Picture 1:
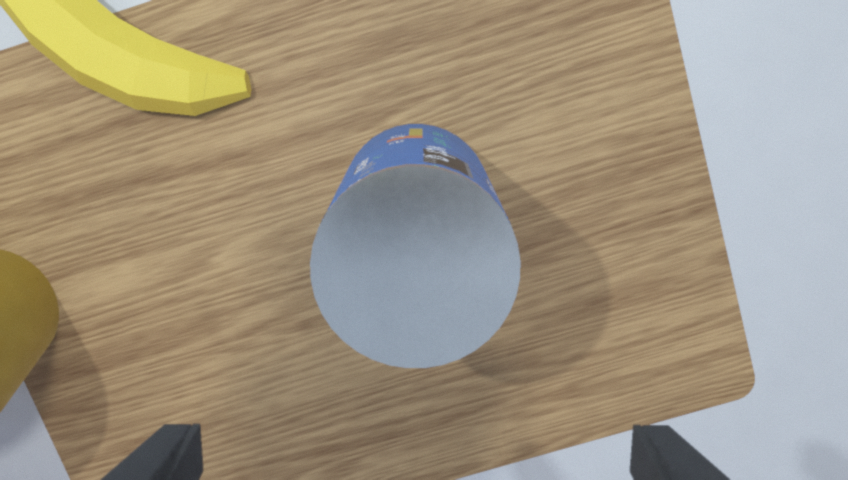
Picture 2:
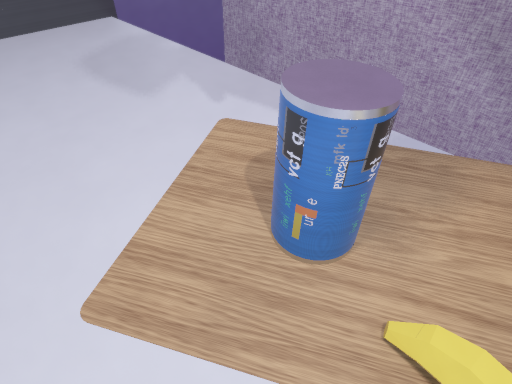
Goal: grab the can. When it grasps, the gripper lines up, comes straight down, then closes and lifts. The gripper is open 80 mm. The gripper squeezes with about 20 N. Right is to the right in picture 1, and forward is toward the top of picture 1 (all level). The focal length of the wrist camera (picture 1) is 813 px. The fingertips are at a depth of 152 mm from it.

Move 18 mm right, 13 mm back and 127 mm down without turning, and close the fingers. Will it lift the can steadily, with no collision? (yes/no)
no

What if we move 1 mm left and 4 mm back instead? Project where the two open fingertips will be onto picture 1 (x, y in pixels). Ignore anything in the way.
(196, 465) and (621, 466)

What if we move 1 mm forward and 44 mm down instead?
(249, 353) and (584, 353)
